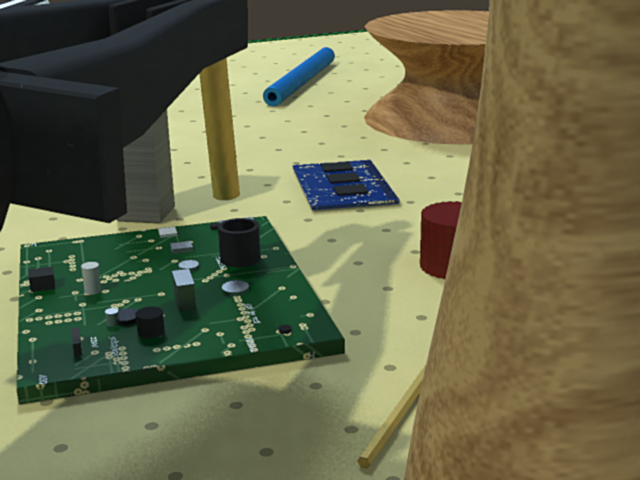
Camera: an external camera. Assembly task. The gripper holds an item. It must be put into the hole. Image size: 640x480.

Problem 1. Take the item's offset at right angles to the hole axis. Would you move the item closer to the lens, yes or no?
No
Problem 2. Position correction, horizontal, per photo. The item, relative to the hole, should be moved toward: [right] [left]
Right
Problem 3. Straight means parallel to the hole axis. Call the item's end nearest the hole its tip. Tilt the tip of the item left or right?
Left
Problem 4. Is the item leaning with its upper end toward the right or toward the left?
Its upper end is leaning toward the left.
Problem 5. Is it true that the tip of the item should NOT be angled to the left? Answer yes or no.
no
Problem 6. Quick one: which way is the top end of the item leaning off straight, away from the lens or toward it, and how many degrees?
Toward the lens, 4.4°
